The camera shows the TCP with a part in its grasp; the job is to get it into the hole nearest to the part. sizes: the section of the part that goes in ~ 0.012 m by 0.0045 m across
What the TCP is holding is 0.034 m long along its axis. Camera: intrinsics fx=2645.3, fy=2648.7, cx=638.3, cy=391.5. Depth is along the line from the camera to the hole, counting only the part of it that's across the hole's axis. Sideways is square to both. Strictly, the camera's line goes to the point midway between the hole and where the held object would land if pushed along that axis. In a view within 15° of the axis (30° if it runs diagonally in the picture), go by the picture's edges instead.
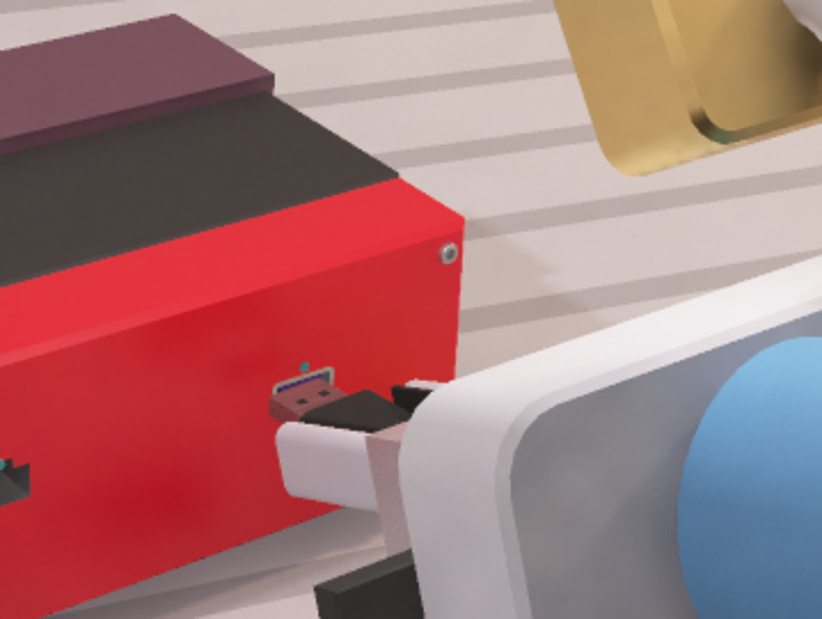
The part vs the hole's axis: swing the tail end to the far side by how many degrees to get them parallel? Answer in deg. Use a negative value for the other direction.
-0.9
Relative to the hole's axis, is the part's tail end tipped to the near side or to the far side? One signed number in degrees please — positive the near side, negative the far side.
-0.9
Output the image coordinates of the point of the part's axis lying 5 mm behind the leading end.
(310, 406)
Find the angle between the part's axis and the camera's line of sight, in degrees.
46.6 deg
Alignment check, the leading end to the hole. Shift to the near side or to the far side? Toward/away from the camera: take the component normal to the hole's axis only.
far side
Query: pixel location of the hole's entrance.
(303, 390)
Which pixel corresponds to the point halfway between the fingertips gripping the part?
(355, 436)
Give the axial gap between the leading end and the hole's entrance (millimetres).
7.1 mm
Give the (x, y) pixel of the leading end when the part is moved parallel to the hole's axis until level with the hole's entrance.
(272, 380)
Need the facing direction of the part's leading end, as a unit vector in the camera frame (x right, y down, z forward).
[-0.70, -0.38, 0.60]
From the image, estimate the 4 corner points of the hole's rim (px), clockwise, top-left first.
(276, 387), (329, 370), (328, 392), (276, 409)
